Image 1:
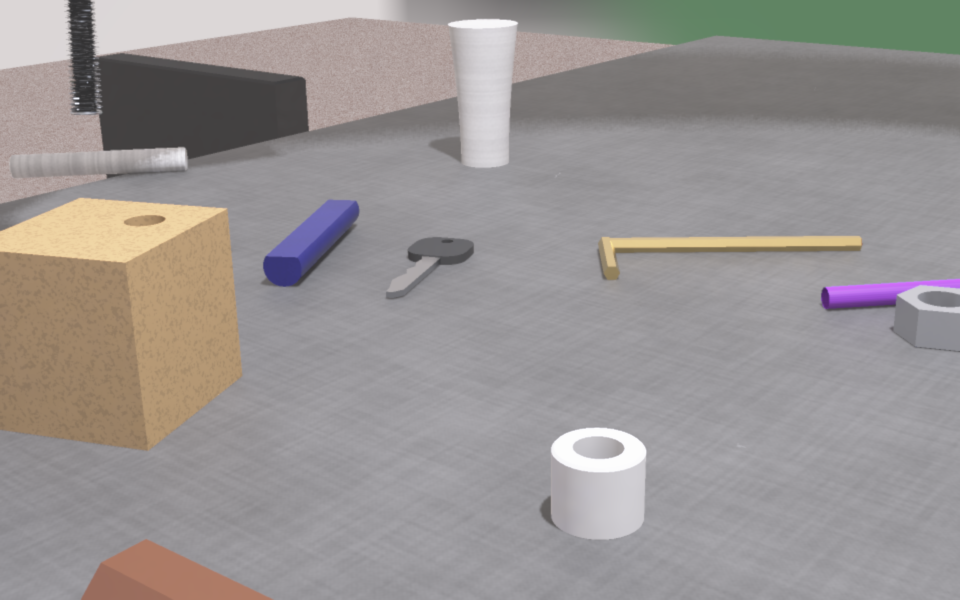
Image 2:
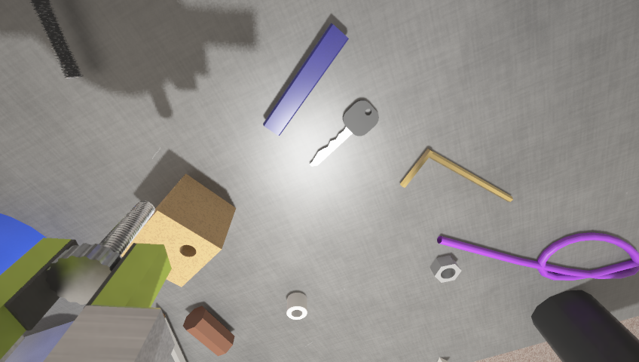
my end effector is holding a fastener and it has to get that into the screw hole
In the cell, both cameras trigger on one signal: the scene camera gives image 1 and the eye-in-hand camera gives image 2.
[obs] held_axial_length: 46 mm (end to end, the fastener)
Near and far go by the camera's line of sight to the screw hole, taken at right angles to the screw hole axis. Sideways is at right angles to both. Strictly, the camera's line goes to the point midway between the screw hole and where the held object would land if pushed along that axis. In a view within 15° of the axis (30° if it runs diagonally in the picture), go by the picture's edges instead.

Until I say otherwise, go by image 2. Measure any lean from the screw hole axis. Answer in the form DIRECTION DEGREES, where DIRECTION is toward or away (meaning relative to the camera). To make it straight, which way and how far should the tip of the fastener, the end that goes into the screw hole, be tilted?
toward 7

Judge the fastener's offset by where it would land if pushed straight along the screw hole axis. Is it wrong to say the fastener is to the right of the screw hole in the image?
Yes

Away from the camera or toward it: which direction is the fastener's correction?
Away from the camera.
